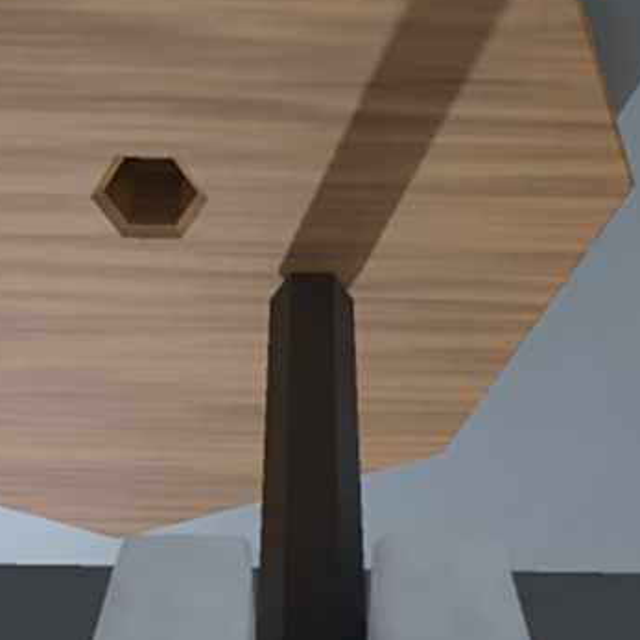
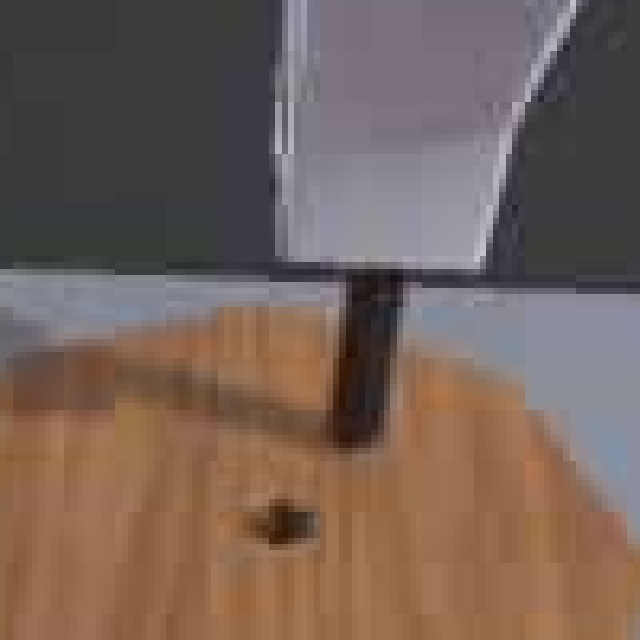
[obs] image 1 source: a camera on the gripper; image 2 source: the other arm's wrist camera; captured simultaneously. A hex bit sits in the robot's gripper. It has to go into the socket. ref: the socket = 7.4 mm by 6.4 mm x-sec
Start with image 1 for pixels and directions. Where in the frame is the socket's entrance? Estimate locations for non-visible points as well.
(149, 197)

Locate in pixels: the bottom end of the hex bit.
(311, 296)

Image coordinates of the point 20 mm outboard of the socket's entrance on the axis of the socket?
(117, 377)

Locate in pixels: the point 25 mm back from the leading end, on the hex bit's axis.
(311, 552)

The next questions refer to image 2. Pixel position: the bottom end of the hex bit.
(353, 433)

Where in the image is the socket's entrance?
(277, 518)

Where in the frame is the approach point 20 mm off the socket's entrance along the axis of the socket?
(288, 382)

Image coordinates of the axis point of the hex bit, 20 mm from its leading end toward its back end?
(373, 297)

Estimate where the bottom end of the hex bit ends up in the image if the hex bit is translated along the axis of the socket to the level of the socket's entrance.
(352, 440)

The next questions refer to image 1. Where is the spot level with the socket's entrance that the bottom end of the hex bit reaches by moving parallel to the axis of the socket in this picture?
(311, 287)

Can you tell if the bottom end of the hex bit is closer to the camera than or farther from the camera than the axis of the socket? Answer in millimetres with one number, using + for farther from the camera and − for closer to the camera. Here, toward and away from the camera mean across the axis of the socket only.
7.7

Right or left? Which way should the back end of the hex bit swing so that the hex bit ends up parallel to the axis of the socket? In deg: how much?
0°

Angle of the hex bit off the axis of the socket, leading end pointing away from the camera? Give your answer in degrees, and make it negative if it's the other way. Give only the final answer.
-1

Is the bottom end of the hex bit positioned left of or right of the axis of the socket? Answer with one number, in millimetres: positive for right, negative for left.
13.4

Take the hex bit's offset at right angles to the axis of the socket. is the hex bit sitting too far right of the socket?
yes

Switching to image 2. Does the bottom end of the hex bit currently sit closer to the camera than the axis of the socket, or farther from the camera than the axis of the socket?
Farther

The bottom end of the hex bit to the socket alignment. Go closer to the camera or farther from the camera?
Closer
